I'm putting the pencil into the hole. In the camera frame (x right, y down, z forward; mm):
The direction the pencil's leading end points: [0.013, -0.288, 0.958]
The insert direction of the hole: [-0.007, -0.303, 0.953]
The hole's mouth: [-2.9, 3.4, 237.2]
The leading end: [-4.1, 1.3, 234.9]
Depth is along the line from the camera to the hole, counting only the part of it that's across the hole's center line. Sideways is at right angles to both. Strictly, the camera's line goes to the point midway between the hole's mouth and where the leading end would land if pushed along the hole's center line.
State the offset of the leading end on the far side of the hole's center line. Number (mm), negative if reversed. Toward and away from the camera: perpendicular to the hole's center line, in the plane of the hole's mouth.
-2.7
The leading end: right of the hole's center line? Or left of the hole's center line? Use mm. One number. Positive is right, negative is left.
-1.3
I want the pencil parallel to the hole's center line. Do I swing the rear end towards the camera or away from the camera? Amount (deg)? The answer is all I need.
away, 1 degree
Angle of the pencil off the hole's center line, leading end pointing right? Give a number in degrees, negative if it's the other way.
1
